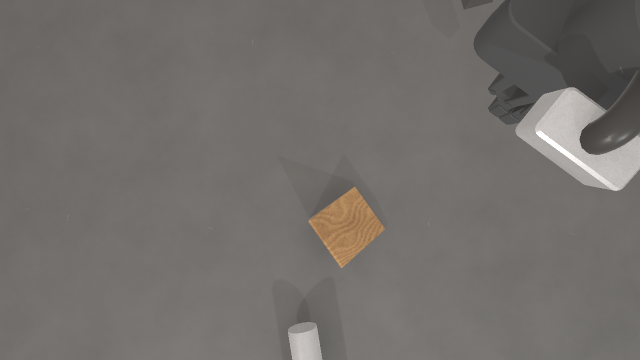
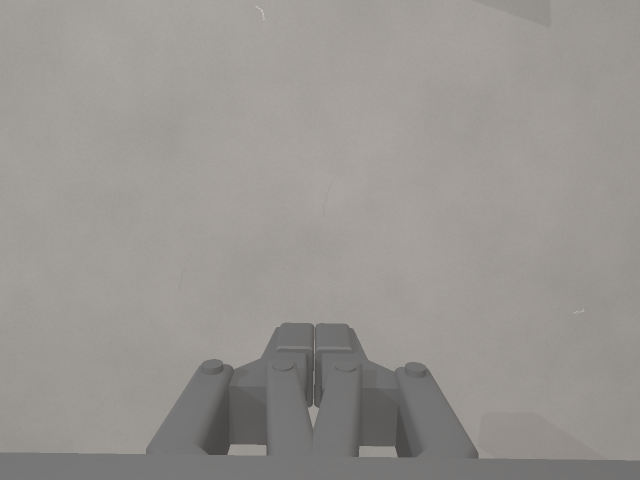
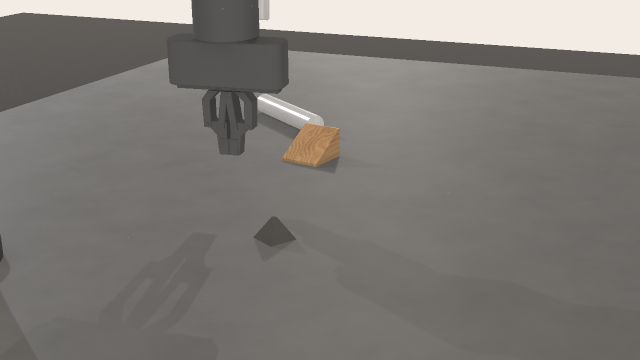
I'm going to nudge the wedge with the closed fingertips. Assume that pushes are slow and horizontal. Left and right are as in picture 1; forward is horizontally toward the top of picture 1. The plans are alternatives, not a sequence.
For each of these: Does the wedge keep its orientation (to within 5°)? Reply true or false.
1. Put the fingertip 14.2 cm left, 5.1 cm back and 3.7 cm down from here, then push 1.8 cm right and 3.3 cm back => false
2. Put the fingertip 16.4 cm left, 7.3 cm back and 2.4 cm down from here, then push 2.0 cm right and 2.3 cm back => false
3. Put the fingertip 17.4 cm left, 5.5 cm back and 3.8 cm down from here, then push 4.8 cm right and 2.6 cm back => false
